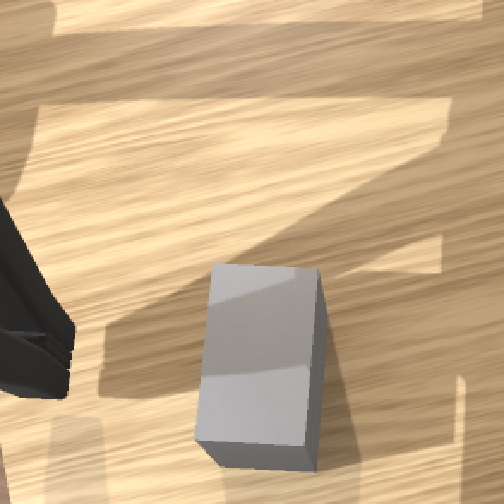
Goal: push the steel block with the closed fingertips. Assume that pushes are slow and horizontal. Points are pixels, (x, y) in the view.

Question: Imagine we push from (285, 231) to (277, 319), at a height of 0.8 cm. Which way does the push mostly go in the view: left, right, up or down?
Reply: down

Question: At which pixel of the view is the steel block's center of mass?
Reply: (267, 373)

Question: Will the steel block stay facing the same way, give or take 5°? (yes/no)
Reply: yes
